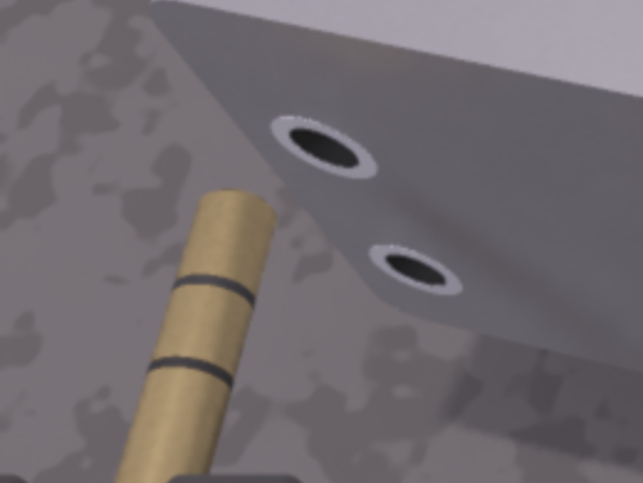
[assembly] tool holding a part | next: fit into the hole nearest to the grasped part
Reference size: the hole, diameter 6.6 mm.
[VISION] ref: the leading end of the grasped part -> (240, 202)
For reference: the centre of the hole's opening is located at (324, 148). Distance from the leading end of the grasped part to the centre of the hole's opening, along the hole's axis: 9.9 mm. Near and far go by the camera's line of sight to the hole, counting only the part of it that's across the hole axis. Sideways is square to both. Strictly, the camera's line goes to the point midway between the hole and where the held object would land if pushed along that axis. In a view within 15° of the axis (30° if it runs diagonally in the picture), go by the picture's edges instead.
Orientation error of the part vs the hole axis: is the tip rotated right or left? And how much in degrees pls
left, 11°
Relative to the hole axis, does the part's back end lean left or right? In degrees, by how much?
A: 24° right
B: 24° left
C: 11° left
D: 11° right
D
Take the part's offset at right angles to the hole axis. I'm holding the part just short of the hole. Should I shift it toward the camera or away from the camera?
I should shift it away from the camera.
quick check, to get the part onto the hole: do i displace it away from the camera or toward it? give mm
away from the camera, 6 mm
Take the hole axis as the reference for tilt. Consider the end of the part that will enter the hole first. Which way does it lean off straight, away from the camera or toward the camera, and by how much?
Away from the camera, 13°
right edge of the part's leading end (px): (267, 210)
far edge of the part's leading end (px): (235, 215)
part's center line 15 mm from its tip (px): (196, 359)
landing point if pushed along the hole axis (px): (293, 106)
